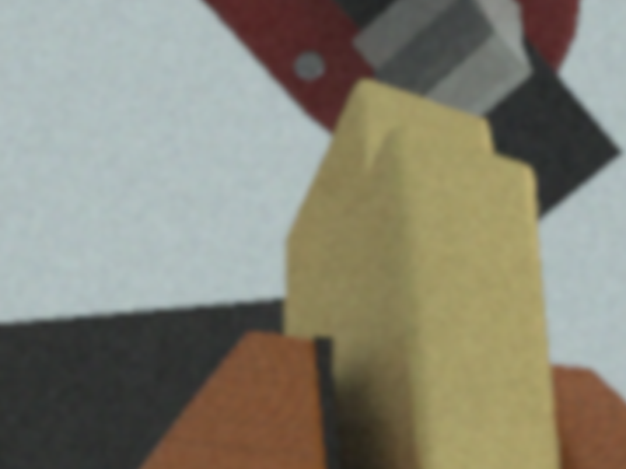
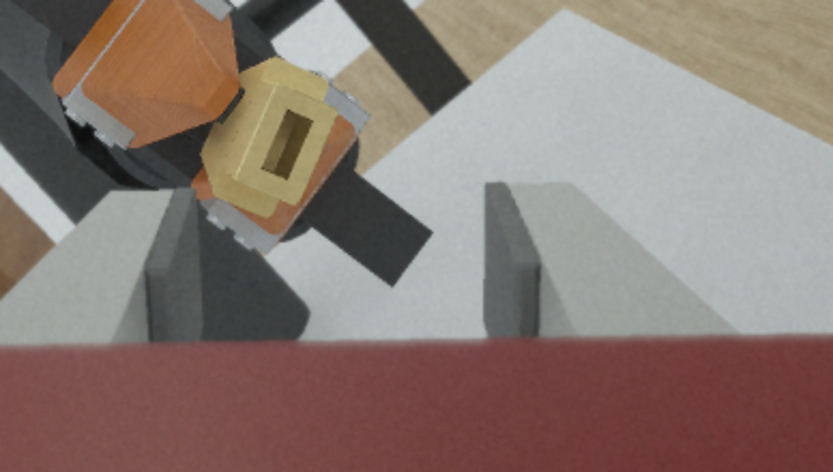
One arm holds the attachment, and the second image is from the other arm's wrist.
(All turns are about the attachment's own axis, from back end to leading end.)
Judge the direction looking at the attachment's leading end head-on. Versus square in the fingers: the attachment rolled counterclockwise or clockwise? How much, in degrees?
13° counterclockwise
